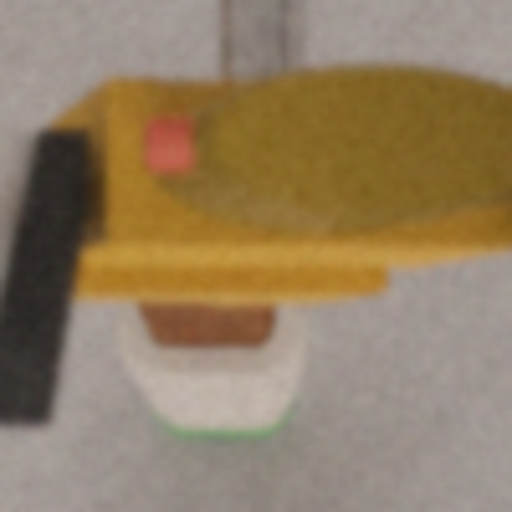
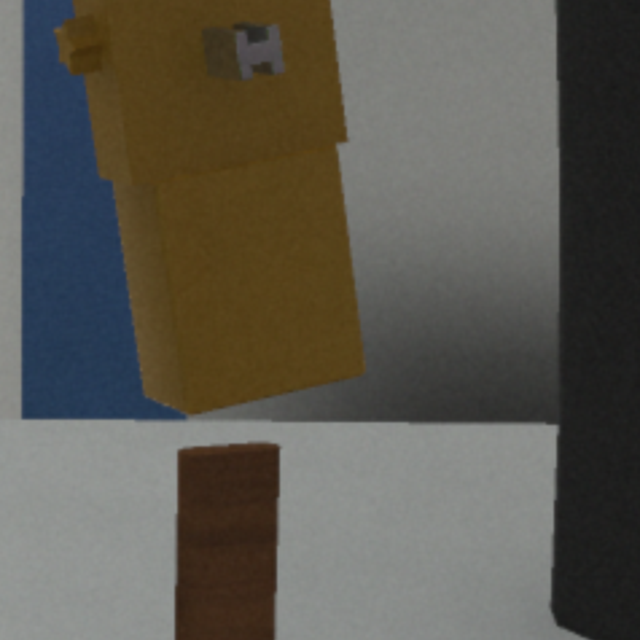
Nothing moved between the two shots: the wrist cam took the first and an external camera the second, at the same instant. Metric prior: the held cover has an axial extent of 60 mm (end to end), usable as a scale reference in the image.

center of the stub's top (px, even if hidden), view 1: x=202, y=274
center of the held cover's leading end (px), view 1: x=186, y=212
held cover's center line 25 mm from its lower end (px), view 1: x=254, y=187
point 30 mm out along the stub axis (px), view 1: x=194, y=224
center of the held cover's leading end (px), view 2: x=254, y=386
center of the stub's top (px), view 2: x=229, y=448
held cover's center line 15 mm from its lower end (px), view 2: x=229, y=204
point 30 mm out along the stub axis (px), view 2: x=238, y=83
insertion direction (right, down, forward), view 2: [-0.02, 0.97, 0.26]
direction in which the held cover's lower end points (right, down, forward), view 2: [0.14, 0.95, 0.27]
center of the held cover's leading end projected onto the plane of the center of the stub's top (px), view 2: x=253, y=456
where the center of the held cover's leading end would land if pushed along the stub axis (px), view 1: x=188, y=222
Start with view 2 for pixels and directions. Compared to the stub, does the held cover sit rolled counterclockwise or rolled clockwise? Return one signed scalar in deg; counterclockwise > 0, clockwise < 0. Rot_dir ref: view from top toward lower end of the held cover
1
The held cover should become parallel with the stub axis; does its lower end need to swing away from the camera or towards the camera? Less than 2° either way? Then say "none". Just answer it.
none
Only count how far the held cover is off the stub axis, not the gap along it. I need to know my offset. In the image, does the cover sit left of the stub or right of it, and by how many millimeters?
Right of it, 2 mm
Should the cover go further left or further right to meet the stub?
left
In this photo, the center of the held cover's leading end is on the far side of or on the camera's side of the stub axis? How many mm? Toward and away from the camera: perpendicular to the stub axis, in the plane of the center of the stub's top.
2 mm to the camera's side
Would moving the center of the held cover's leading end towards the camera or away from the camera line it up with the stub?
away
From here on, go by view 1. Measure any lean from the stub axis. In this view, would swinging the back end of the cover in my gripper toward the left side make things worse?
No
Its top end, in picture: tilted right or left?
right
